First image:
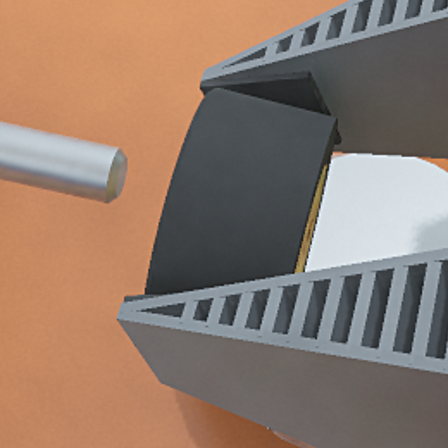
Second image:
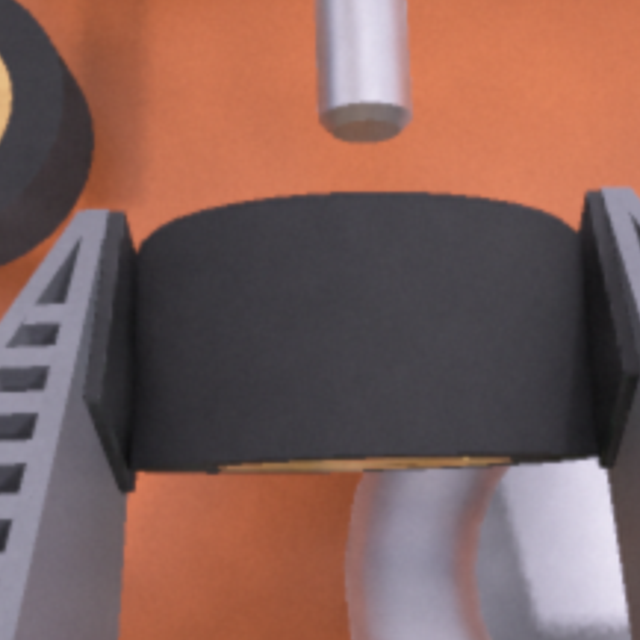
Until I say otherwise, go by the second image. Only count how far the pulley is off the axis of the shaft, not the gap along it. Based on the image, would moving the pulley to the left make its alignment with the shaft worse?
Yes
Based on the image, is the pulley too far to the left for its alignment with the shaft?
Yes
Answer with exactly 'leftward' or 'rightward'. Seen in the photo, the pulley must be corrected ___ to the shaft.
rightward
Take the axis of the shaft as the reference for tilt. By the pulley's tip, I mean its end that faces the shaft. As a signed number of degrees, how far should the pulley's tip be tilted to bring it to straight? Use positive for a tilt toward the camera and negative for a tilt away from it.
-2°
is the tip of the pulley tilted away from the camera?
no
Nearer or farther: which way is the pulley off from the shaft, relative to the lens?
Farther
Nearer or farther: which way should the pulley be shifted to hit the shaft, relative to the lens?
Nearer
